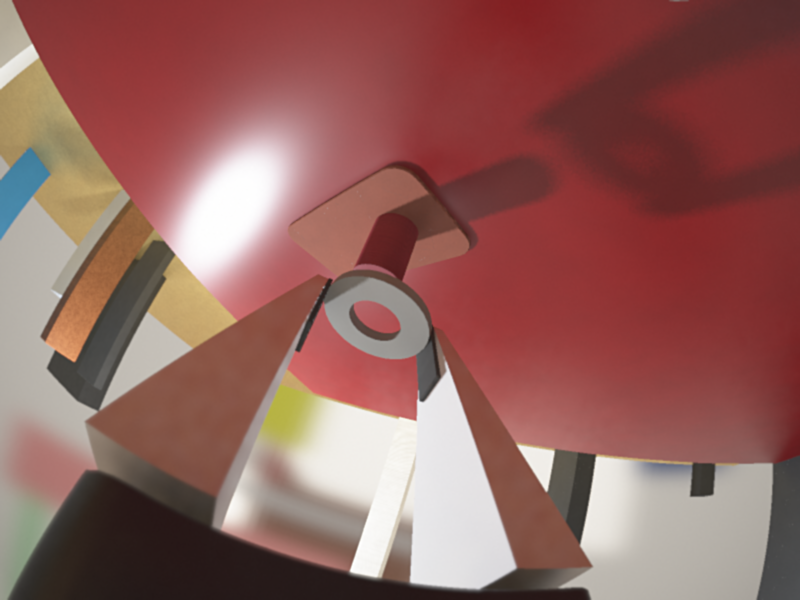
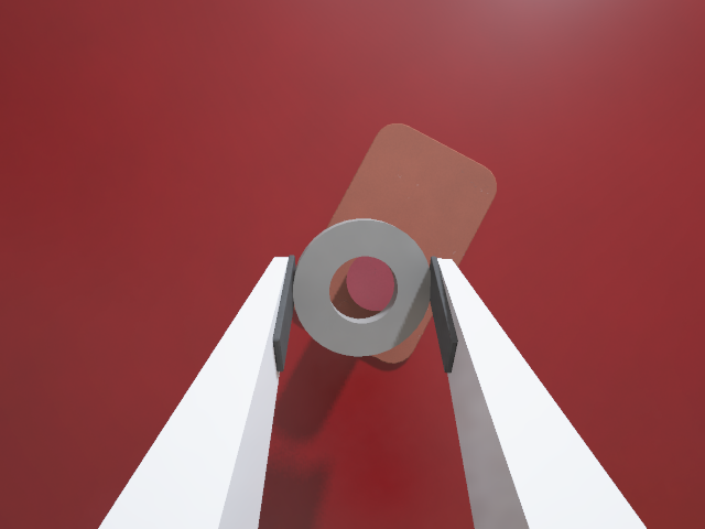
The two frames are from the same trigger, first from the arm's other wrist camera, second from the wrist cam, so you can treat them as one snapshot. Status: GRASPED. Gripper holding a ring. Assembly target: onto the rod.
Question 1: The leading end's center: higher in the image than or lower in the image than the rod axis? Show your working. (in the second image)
Leading end at (361, 286), rod at (376, 280)
Gap along the axis ≈ 15.8 mm
Pushed straight on, it lands at (360, 285)
Its miss has a component of 4.9 px toward the bottom of the picture
Scale that way ≈ 2.61 px/mm
Offset = 4.9 / 2.61 = 1.9 mm
=> Lower

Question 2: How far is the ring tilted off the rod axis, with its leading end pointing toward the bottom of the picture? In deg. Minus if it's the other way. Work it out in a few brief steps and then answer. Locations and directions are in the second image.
Leading end at (361, 286)
10 mm back along its center line: (366, 294)
If it were straight, that would be at (362, 287)
The difference has a component of 7.2 px toward the bottom of the picture
At about 3.07 px/mm, that's 7.2 / 3.07 = 2.3 mm
Its rear end leans asin(2.3 / 10) = 13° that way, so its leading end points toward the top of the picture
=> -13
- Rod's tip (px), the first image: (376, 280)
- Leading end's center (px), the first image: (378, 313)
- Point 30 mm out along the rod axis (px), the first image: (353, 338)
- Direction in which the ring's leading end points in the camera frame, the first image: [0.32, -0.64, 0.70]
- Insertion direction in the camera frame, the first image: [0.28, -0.83, 0.49]
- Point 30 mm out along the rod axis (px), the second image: (382, 281)
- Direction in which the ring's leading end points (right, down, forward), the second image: [-0.15, -0.21, 0.97]
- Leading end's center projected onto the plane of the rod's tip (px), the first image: (389, 284)
